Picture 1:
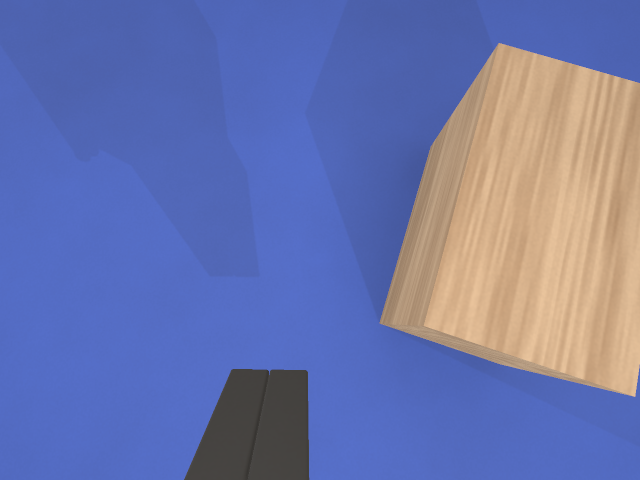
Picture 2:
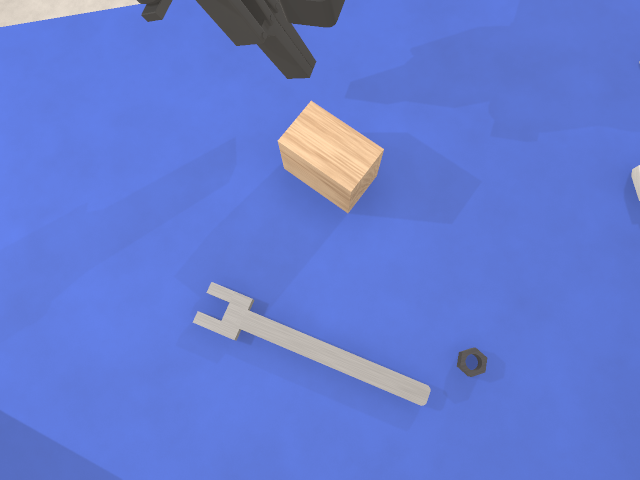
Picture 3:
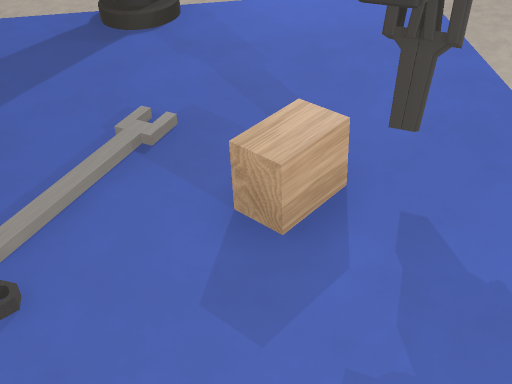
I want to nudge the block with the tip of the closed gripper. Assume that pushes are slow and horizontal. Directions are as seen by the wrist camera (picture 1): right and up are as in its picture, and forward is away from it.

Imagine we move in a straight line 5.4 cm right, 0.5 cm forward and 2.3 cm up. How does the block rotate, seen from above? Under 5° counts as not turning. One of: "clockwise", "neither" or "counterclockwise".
counterclockwise

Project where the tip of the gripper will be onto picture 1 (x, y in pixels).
(501, 306)

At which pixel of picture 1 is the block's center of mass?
(499, 230)

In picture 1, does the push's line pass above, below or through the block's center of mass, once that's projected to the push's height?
Below it

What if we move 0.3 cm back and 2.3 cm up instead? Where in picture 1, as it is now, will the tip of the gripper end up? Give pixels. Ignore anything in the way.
(268, 314)

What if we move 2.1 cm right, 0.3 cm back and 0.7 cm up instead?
(364, 389)

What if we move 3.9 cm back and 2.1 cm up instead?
(226, 391)

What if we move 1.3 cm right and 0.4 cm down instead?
(329, 431)
